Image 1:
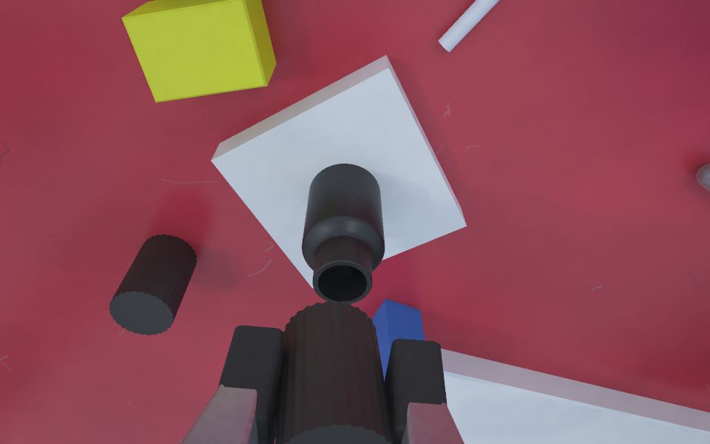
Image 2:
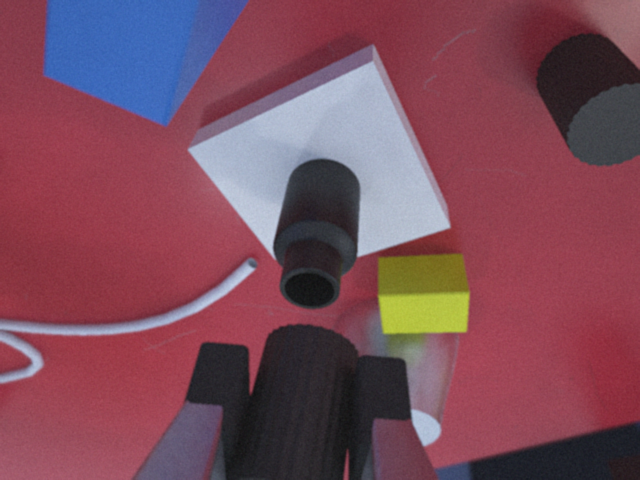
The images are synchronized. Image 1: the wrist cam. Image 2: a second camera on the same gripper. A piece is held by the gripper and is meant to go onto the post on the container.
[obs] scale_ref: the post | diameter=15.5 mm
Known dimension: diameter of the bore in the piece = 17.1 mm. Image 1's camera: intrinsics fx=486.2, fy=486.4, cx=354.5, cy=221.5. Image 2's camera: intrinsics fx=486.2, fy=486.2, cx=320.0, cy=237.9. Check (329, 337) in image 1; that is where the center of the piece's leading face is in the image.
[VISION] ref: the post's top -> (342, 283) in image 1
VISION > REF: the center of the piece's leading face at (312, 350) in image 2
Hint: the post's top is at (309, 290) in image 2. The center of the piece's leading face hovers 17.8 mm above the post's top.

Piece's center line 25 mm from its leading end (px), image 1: (334, 434)
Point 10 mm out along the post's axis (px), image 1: (341, 312)
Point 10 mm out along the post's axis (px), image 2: (304, 321)
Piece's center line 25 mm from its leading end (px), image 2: (289, 465)
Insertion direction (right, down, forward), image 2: [0.09, -0.67, 0.74]
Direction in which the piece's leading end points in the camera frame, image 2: [0.16, -0.73, 0.67]
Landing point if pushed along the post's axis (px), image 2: (319, 290)
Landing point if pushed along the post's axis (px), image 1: (332, 283)

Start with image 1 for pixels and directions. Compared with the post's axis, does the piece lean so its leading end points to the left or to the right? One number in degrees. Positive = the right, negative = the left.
-4

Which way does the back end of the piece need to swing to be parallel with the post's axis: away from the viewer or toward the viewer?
Away

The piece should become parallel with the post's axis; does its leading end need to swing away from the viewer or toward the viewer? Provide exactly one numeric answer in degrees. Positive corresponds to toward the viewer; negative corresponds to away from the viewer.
5

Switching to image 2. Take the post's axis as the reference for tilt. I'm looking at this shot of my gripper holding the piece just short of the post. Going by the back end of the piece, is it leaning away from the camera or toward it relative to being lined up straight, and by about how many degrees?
Away from the camera, 6°

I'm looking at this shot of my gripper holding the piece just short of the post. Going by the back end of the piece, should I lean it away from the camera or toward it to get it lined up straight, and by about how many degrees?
Toward the camera, 6°
